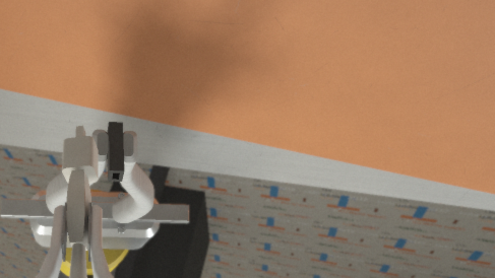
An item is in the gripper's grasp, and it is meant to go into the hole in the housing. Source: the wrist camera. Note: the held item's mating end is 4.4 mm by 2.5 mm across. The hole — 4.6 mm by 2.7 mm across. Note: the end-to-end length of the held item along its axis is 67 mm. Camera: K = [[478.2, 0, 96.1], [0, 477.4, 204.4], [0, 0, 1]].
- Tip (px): (81, 129)
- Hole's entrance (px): (115, 176)
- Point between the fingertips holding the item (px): (78, 211)
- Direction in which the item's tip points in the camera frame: [0.00, -0.87, 0.48]
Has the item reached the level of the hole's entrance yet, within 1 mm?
Yes
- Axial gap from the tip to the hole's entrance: 1 mm
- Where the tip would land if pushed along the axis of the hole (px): (81, 128)
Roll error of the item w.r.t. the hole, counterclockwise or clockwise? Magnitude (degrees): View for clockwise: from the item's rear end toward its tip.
Hard to tell from this view: somewhere between 10 degrees counterclockwise and 47 degrees counterclockwise. I'd look again from closer, or from another side.
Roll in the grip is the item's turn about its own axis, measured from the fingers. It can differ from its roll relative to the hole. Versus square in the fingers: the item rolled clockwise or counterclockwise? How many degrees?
Unclear from this view: somewhere between 16 degrees clockwise and 21 degrees counterclockwise. I'd look again from closer, or from another side.
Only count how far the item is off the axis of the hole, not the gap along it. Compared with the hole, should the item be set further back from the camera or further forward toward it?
Further back
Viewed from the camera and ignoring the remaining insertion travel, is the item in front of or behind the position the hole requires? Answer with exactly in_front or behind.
in_front
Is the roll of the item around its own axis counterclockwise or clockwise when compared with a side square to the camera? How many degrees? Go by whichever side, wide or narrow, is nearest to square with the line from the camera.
Can't tell exactly from this view: probably between 18 degrees clockwise and 19 degrees counterclockwise. I'd look again from closer, or from another side.
